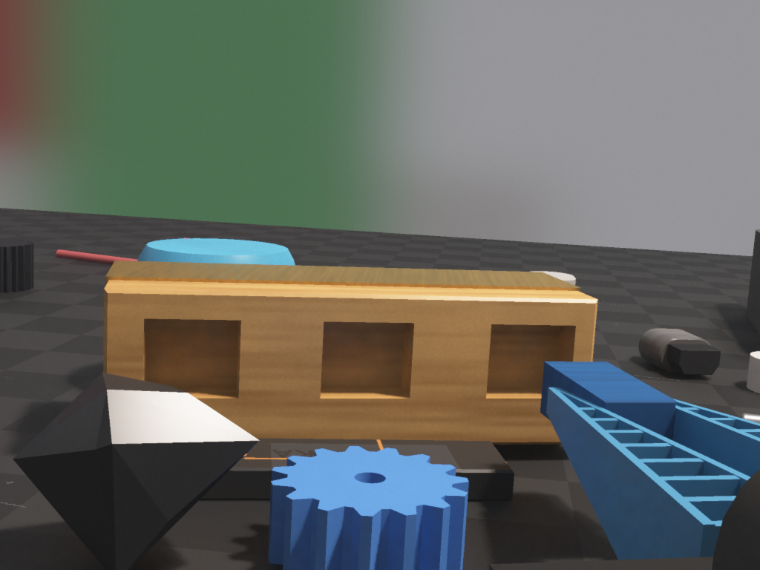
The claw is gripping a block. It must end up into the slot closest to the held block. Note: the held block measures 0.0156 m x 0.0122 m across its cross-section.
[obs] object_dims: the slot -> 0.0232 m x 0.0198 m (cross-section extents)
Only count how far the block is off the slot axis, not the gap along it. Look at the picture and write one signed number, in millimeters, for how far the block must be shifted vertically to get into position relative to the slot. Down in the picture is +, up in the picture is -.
+1 mm
